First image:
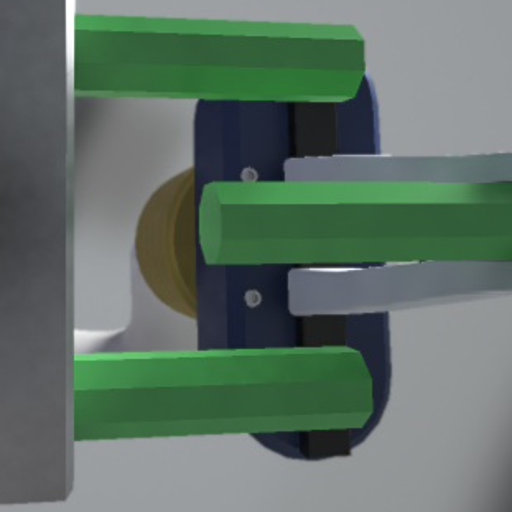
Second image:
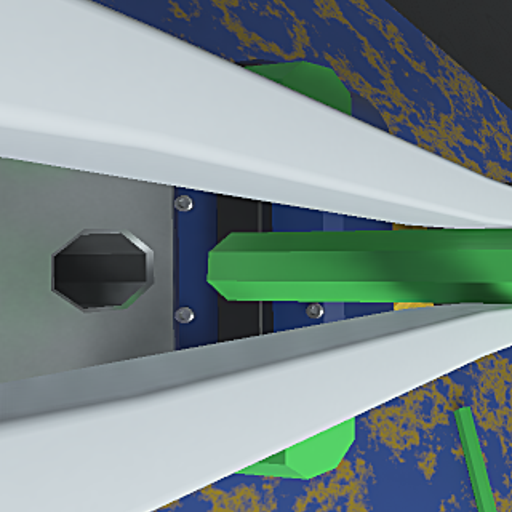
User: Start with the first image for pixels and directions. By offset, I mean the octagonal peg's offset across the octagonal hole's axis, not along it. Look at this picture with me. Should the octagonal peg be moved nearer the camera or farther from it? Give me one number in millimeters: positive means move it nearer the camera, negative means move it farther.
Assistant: -8.0 mm

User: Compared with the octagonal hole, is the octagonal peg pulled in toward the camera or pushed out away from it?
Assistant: Pulled in

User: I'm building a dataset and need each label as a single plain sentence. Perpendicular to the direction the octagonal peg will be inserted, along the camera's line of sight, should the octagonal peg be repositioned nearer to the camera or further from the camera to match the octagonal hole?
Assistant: It should be repositioned further from the camera.
